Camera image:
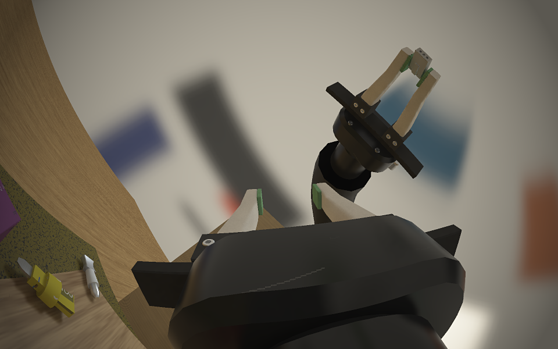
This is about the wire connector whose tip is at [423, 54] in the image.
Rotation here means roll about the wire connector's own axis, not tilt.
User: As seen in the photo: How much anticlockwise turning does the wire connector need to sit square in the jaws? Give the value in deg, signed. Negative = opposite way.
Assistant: 9

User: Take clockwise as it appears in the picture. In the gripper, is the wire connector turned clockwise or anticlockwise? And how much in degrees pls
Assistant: 9° clockwise

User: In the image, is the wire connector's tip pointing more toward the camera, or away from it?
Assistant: Toward

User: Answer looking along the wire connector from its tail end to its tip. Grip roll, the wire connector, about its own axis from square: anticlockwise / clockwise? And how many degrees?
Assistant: 9° anticlockwise

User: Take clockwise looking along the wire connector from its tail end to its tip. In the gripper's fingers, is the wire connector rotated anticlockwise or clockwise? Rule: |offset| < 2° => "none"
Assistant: Anticlockwise
